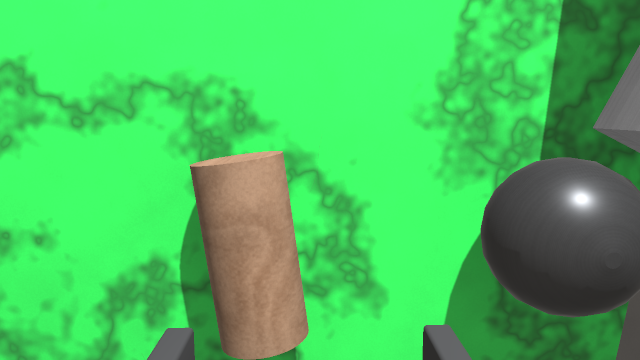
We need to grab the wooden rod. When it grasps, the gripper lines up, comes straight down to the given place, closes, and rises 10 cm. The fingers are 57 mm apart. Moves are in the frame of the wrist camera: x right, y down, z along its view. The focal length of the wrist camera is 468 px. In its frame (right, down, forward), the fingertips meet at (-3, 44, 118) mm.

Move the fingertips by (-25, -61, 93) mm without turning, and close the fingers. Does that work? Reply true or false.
false

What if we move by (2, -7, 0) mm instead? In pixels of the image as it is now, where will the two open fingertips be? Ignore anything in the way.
(204, 328) and (430, 325)

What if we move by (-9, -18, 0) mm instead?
(159, 282) and (386, 280)
